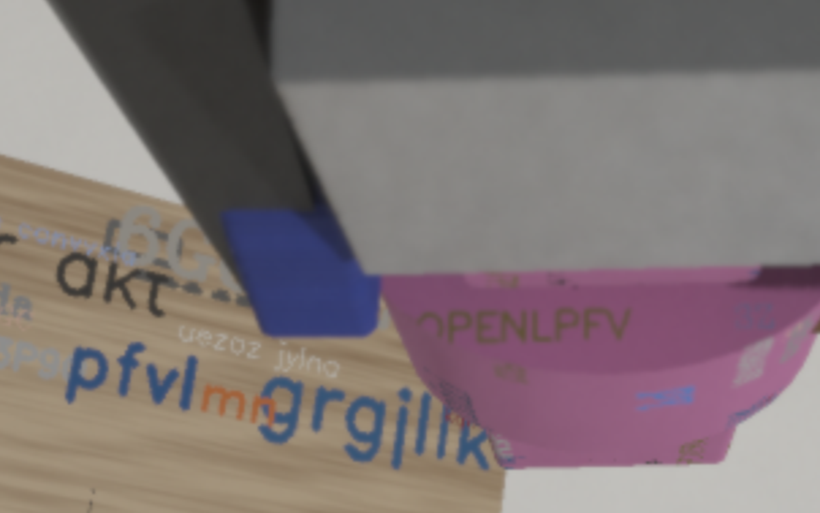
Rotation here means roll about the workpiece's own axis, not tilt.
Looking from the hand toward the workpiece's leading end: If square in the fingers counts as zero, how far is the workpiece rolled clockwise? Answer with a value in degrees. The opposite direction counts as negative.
-2
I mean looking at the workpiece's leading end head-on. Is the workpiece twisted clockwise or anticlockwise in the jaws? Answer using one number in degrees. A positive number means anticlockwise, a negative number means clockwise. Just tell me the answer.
-2
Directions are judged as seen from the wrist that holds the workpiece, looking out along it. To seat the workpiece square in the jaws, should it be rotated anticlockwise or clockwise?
clockwise
